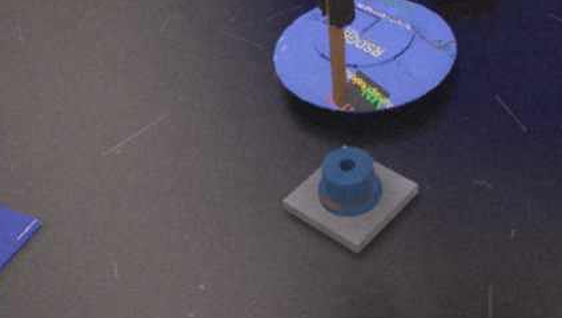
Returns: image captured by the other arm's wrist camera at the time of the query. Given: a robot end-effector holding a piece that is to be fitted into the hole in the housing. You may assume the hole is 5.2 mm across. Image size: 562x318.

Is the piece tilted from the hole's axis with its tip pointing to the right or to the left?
Left

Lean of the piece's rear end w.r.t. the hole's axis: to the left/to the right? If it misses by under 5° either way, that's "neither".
neither

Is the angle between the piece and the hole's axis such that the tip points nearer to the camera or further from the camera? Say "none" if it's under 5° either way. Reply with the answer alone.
none

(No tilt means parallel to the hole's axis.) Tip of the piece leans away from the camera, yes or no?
No

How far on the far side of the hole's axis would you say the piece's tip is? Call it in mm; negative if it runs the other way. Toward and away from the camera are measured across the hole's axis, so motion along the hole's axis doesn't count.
-1.2
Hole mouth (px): (347, 164)
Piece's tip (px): (340, 106)
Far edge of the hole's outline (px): (346, 158)
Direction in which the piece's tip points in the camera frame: [0.04, 0.80, 0.60]
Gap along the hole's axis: 25.4 mm
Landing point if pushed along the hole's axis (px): (347, 167)
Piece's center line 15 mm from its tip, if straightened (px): (336, 66)
